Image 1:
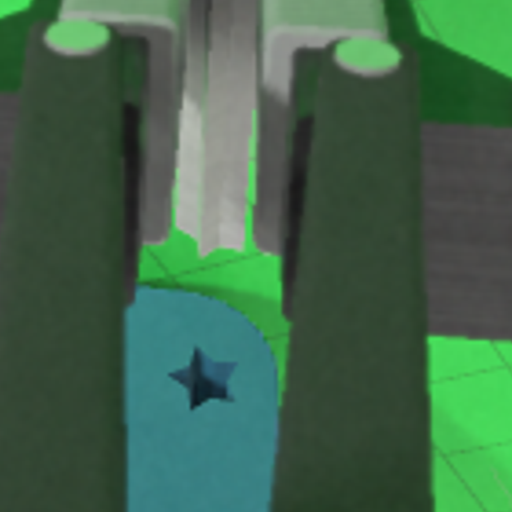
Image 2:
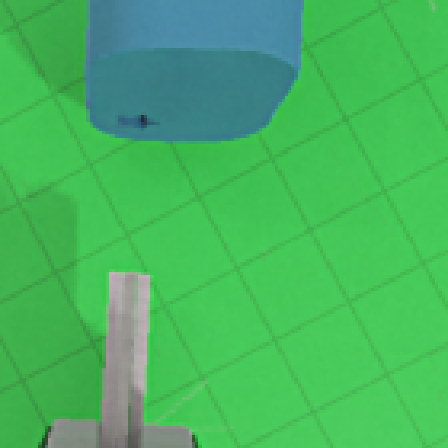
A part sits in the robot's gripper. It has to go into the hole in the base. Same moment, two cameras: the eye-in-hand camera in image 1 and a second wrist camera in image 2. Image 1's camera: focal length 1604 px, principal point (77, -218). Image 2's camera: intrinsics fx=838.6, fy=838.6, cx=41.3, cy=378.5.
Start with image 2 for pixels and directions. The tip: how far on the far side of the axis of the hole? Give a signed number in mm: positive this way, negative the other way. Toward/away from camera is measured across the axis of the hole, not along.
0.0

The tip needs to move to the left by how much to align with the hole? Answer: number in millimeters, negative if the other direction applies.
0.0
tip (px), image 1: (213, 230)
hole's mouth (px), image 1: (205, 378)
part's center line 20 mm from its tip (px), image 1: (219, 105)
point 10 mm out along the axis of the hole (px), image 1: (208, 328)
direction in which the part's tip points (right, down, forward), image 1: [0.02, 0.81, 0.59]
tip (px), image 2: (128, 274)
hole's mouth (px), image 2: (135, 122)
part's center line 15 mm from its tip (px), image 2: (124, 356)
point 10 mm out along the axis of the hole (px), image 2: (133, 176)
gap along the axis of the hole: 28.0 mm
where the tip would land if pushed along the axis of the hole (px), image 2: (135, 122)
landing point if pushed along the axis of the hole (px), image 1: (205, 378)
